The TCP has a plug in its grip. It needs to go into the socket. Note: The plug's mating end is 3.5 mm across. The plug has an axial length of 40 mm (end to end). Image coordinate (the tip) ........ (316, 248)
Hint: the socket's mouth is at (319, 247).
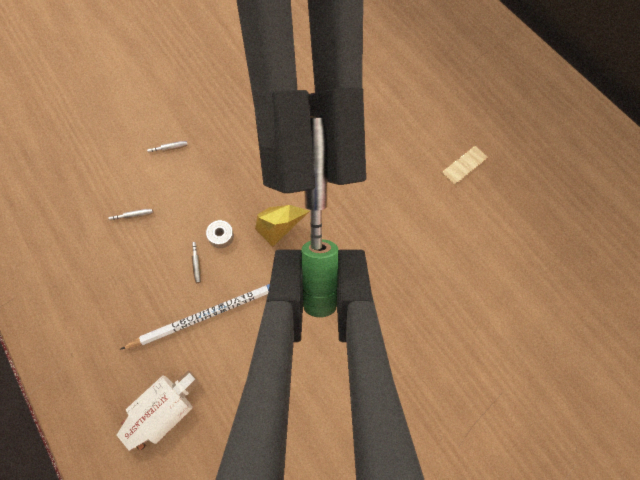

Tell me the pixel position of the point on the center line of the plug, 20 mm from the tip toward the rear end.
(315, 186)

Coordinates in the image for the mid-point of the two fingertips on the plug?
(314, 183)

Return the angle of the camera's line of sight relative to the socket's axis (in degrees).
60

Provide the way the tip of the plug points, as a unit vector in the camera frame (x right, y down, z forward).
[0.00, 0.90, 0.43]

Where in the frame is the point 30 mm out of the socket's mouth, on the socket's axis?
(319, 154)

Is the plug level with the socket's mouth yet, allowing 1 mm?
Yes

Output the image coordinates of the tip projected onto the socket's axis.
(319, 246)

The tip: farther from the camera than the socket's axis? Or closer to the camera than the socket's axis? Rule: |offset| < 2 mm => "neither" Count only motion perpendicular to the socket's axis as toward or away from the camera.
neither

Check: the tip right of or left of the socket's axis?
Left

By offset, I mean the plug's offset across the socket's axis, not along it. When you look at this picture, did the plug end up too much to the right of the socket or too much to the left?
left

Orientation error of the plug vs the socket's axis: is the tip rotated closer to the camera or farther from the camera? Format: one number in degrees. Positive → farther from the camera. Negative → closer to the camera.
-4

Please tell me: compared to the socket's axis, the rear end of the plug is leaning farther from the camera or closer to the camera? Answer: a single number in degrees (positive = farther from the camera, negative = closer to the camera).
4

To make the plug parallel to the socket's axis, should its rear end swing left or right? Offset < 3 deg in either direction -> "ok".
ok
